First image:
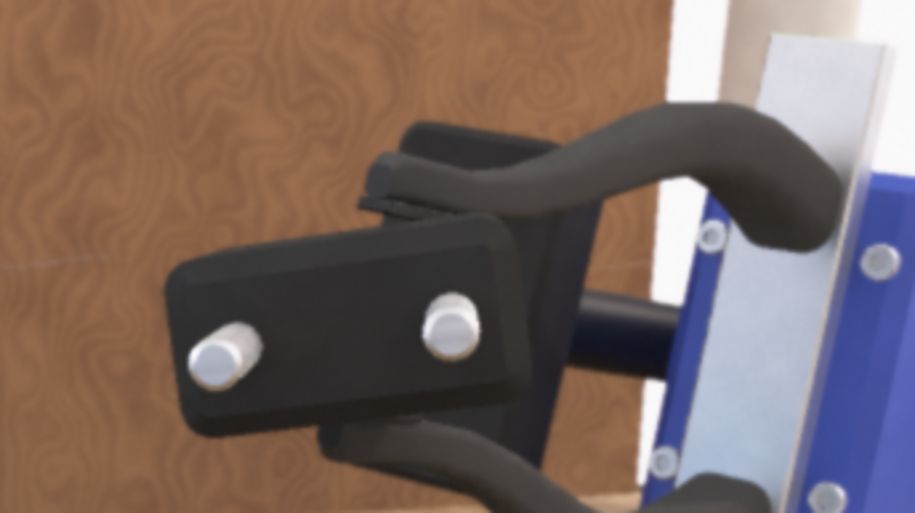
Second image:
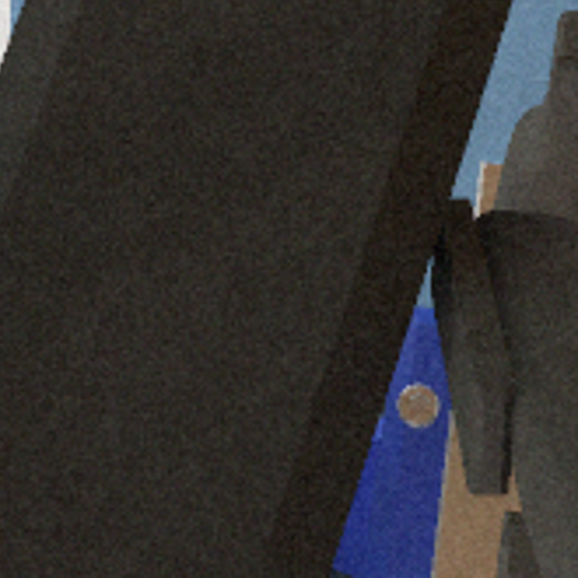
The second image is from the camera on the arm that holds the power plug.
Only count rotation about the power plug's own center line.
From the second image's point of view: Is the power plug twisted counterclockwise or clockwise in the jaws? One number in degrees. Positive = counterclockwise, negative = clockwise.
-18.3

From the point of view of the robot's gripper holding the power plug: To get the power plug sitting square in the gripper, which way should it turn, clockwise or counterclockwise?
Counterclockwise

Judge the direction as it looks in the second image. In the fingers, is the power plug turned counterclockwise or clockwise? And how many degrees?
Clockwise, 18.3°

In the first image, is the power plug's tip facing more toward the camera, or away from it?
Toward

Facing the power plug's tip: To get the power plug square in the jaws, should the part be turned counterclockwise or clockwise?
Clockwise
